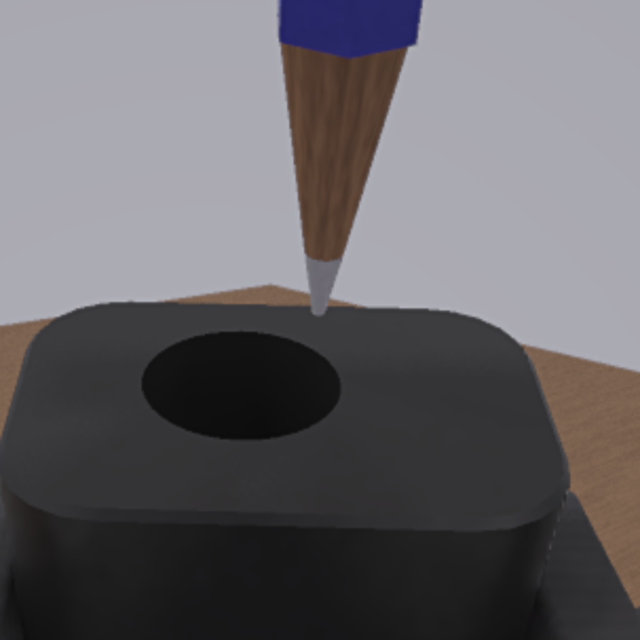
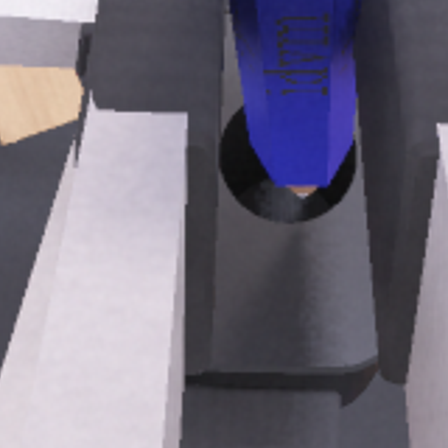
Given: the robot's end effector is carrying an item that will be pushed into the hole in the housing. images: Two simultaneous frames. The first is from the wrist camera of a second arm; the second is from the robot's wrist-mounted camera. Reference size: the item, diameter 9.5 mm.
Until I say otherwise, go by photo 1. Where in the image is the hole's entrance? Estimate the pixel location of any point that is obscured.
[241, 382]

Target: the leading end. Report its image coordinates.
[318, 312]

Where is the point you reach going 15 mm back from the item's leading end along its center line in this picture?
[337, 106]

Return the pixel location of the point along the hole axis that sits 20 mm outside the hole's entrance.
[251, 113]

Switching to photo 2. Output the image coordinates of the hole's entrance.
[288, 155]

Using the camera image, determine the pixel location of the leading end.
[303, 193]

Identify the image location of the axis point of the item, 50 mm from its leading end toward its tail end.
[297, 30]

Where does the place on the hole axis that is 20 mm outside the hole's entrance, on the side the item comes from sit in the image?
[292, 101]

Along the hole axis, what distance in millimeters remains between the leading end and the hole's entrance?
5 mm

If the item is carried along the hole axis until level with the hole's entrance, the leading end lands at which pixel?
[301, 204]

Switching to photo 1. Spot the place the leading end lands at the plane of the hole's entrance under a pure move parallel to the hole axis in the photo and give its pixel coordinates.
[312, 373]

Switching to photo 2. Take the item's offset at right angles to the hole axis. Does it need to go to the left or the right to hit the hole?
left

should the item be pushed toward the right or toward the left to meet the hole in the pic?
toward the left

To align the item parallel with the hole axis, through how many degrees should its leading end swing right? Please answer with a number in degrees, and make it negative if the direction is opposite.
-2

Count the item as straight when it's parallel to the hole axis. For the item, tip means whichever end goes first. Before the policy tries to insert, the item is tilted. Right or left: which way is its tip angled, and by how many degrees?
Right, 2 degrees

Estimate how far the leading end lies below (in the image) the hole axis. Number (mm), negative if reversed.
6

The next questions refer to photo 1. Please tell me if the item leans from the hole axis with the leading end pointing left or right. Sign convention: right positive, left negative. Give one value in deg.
0
